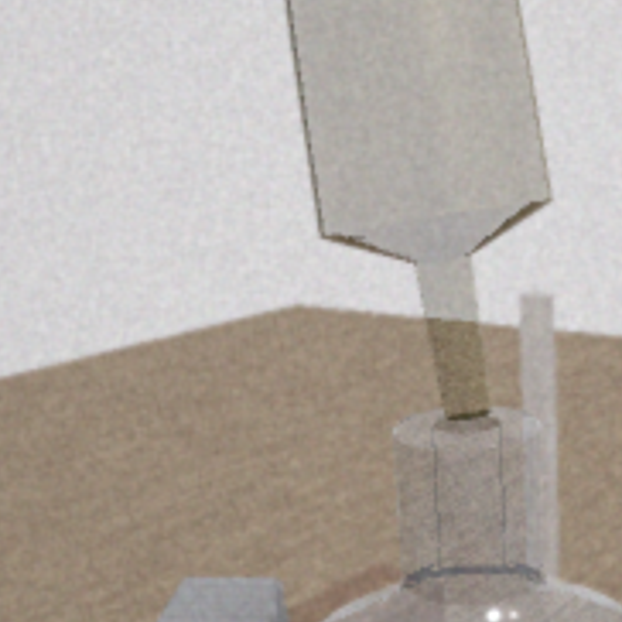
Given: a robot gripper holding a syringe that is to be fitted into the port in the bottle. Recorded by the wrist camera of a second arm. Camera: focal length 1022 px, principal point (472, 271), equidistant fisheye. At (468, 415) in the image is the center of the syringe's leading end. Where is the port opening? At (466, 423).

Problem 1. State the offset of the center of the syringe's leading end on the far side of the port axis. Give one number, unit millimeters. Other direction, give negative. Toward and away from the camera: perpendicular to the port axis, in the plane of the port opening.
-3
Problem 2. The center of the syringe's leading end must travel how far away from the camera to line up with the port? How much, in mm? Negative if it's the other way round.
3
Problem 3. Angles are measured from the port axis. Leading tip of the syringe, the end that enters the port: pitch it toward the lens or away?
Away
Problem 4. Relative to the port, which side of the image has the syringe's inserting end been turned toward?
Right
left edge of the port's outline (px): (432, 424)
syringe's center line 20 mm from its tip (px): (425, 151)
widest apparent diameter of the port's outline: 69 px
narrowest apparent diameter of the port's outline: 18 px
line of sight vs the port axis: 74 degrees
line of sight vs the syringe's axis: 81 degrees
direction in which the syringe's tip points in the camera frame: [0.16, 0.99, 0.03]
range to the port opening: 8.0 cm
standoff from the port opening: 1 mm
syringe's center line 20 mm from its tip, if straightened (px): (457, 146)
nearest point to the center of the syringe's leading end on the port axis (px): (465, 407)
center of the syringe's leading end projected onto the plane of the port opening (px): (469, 432)
